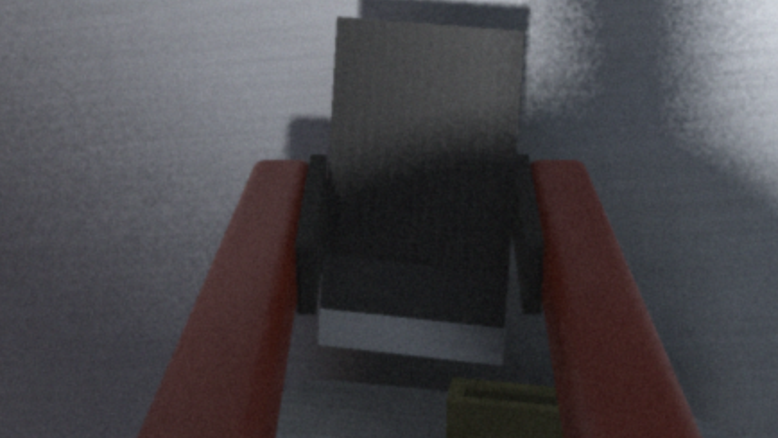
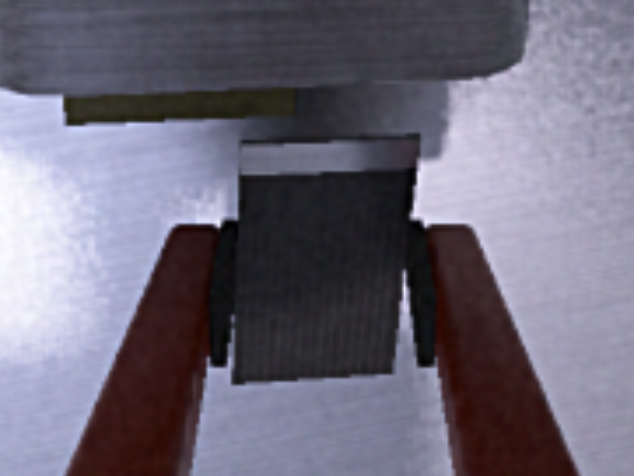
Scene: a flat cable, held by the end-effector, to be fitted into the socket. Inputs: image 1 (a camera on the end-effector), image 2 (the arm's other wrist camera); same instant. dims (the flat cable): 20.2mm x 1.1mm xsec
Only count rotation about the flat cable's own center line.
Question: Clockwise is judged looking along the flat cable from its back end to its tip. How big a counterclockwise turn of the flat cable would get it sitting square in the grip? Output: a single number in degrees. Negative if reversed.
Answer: 9
